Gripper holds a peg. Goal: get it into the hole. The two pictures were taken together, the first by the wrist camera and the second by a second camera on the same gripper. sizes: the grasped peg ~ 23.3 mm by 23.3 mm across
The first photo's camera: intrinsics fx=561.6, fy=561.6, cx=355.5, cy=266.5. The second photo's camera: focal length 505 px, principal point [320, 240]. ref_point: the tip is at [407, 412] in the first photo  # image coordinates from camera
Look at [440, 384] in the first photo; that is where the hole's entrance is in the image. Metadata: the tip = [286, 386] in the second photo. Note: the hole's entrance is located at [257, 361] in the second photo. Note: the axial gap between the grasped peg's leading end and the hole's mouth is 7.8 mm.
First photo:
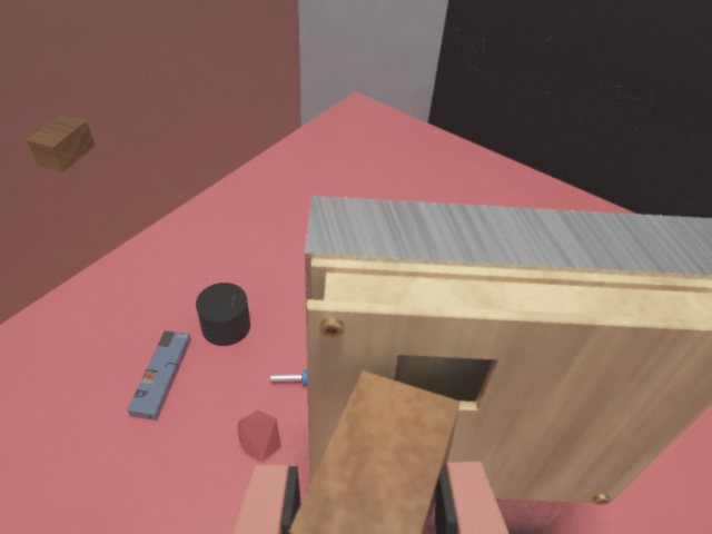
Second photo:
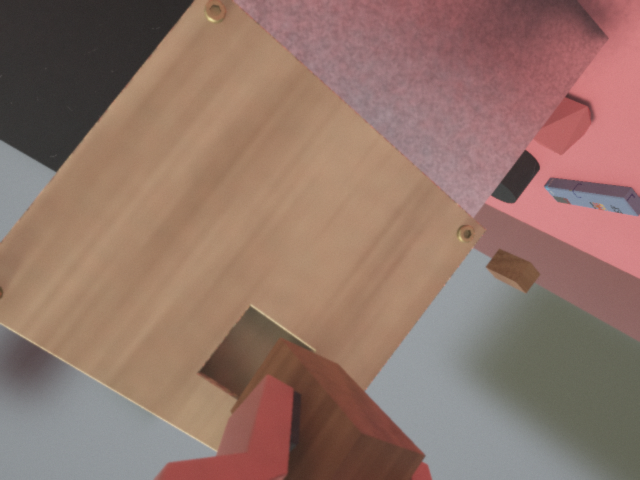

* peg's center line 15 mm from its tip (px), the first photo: [387, 467]
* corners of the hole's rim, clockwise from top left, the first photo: [398, 355], [497, 360], [476, 409], [388, 405]
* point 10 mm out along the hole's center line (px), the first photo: [443, 421]
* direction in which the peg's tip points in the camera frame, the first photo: [0.37, -0.67, 0.65]
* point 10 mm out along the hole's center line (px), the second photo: [262, 375]
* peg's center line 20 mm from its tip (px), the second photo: [322, 433]
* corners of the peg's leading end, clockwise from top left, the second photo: [279, 337], [338, 363], [293, 430], [230, 410]
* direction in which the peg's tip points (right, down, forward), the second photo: [-0.48, -0.34, 0.81]
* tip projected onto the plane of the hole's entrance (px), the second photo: [281, 375]
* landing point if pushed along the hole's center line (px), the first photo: [406, 384]
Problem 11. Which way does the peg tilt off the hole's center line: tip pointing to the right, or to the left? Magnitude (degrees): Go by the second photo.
left, 10°
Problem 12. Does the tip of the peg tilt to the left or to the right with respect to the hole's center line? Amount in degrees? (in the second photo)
left, 10°
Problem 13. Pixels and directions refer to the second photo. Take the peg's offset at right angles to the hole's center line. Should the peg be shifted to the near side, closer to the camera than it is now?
Yes
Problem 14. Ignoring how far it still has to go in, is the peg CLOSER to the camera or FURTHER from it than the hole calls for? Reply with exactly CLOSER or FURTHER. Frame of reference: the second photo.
FURTHER
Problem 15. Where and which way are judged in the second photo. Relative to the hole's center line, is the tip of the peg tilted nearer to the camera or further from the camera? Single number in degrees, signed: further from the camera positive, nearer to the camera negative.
-17
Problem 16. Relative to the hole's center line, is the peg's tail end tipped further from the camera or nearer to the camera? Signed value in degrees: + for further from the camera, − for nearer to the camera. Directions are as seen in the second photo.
17
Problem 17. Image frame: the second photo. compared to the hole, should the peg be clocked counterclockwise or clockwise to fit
clockwise
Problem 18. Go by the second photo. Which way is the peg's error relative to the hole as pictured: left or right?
Right
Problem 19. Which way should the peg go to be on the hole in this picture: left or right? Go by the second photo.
left
